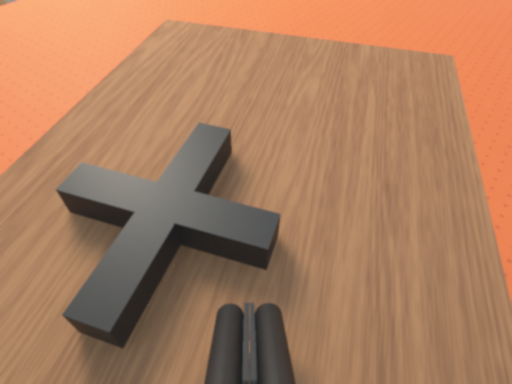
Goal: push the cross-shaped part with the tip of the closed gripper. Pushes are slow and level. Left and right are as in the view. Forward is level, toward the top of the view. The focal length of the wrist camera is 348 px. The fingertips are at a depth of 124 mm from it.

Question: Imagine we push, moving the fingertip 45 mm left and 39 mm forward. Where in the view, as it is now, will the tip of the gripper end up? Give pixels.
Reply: (145, 228)

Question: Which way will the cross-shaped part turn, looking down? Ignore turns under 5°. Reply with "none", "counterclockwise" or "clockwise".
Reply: clockwise
